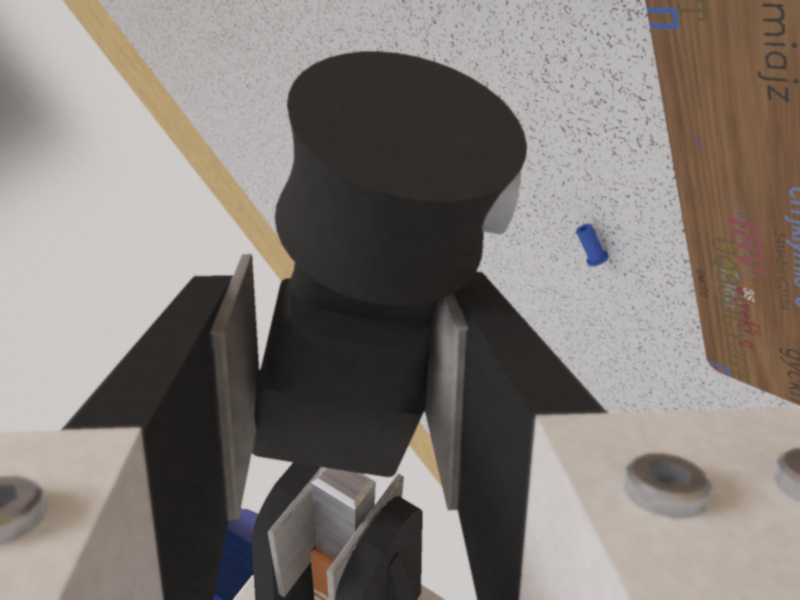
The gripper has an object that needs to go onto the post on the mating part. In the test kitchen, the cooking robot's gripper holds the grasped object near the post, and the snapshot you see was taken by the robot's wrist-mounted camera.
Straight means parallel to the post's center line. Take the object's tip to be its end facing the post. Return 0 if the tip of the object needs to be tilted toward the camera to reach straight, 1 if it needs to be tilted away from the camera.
0

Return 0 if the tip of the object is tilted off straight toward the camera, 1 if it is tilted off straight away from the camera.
1

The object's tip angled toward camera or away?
away

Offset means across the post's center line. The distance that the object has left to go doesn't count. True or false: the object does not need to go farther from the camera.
False

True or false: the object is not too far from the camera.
True

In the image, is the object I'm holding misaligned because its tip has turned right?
No

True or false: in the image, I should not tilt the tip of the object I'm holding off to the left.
True

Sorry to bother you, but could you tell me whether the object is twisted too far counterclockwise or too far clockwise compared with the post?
Counterclockwise

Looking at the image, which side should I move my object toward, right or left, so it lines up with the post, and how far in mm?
Right, 1.6 mm

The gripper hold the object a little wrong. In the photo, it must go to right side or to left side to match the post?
Right side

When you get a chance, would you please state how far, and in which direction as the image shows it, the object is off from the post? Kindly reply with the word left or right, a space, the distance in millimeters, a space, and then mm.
left 1.6 mm

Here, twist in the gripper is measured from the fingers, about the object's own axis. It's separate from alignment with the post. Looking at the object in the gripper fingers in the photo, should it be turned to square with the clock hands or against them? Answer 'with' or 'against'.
against
